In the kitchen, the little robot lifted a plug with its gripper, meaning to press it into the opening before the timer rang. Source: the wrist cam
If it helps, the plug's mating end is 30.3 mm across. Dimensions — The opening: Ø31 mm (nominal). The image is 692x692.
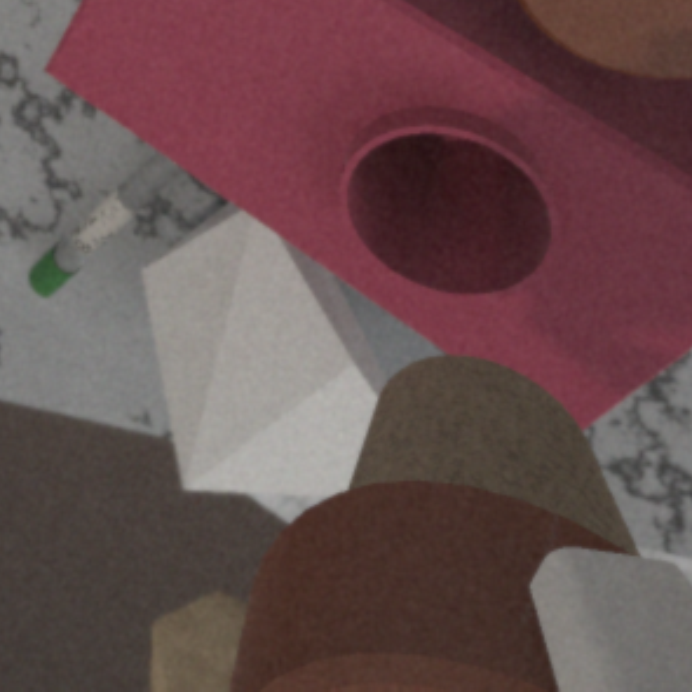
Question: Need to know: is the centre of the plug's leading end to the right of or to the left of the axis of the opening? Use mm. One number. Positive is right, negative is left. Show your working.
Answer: Leading end at [480, 454], opening at [444, 215]
Gap along the axis ≈ 41.5 mm
Pushed straight in, it lands at [464, 212]
Its miss has a component of 20.5 px right
Scale that way ≈ 6.72 px/mm
Offset = 20.5 / 6.72 = 3.1 mm
Answer: 3.1
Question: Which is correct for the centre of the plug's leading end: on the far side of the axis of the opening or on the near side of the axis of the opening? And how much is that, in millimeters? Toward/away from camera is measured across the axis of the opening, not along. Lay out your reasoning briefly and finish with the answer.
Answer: Leading end at [480, 454], opening at [444, 215]
Gap along the axis ≈ 41.5 mm
Pushed straight in, it lands at [464, 212]
Its miss has a component of 5.3 px to the near side
Scale that way ≈ 5.19 px/mm
Offset = 5.3 / 5.19 = 1.0 mm
Answer: near side, 1.0 mm
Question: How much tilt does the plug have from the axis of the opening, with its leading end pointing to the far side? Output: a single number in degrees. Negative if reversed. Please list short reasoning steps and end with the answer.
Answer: If it were straight, the plug would be seen about 50° from end-on
It's seen about 39° from end-on
Its rear end leans 50 - 39 = 11° to the near side, so its leading end points to the far side
Answer: 11
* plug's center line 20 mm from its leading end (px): [493, 623]
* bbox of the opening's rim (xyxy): [347, 133, 551, 294]
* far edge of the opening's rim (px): [448, 292]
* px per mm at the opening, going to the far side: 5.2
